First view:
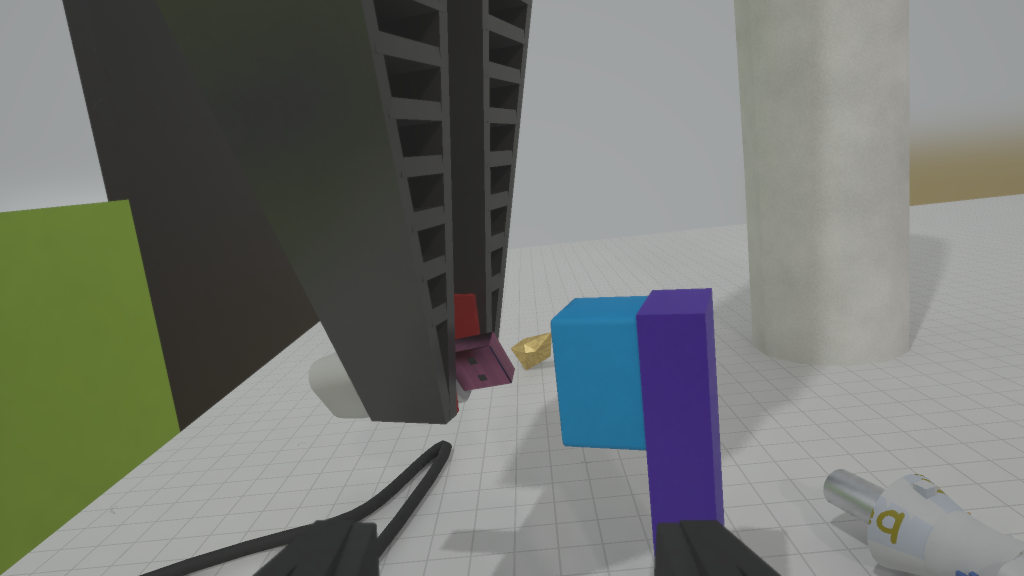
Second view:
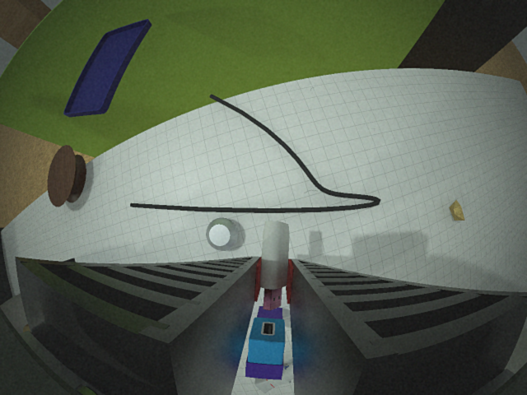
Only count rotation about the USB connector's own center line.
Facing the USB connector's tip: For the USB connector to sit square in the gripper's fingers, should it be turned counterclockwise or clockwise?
Clockwise
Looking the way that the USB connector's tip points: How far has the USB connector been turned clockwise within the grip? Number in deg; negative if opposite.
+28
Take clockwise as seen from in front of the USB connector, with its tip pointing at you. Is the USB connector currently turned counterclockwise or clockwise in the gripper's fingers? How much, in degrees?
Counterclockwise, 28°
